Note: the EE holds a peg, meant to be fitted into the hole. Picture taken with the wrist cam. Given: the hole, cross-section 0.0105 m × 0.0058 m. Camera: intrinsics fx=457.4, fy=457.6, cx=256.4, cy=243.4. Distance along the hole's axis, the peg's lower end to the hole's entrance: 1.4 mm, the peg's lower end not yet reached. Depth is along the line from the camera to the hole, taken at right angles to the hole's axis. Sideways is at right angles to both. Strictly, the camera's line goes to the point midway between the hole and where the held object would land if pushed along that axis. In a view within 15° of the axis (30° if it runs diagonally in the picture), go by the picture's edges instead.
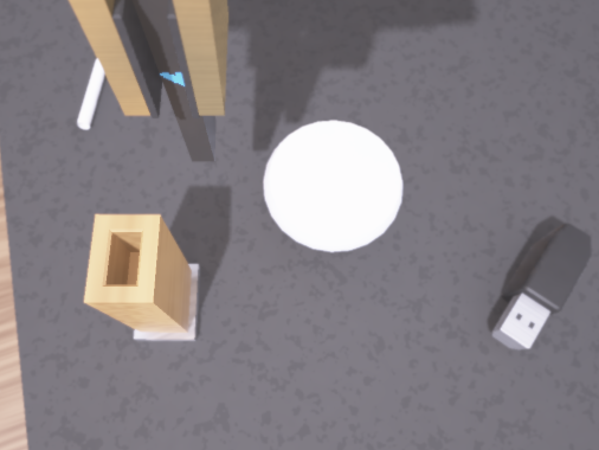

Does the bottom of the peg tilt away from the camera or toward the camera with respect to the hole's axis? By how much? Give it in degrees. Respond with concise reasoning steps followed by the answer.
If it were straight, the peg would be seen about 32° from end-on
It's seen about 31° from end-on
Its top leans 32 - 31 = 1° toward the camera, so its bottom points away from the camera
Answer: Away, 1°
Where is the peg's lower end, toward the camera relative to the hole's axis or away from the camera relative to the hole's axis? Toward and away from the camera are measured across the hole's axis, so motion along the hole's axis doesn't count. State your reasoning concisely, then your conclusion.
Bottom at [204, 141], hole at [123, 257]
Gap along the axis ≈ 1.4 mm
Pushed straight in, it lands at [205, 144]
Its miss has a component of 67.4 px away from the camera
Scale that way ≈ 4.55 px/mm
Offset = 67.4 / 4.55 = 14.8 mm
Answer: Away
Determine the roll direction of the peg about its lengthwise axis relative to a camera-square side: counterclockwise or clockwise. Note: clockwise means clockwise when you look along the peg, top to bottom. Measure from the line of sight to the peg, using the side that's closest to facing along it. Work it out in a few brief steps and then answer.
Across its bottom, its midline runs from [193, 141] to [215, 141]
Square to the camera, that would run from [193, 144] to [215, 138]
So it's rolled about 17° clockwise
Answer: Clockwise
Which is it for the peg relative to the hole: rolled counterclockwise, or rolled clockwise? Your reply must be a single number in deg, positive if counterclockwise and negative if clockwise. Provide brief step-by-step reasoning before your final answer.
Across its bottom, its midline runs from [193, 141] to [215, 141]
Matched to the hole, that would run from [193, 141] to [215, 141]
So it's rolled about 0°
Answer: 0
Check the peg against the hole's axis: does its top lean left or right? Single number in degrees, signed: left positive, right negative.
2
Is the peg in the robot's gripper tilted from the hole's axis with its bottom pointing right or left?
Right
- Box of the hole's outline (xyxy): [104, 231, 141, 284]
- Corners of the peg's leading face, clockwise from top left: [194, 121], [216, 121], [214, 161], [192, 161]
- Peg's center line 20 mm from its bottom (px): [186, 79]
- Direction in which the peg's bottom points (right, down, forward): [0.04, 0.29, 0.96]
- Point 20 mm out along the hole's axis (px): [84, 218]
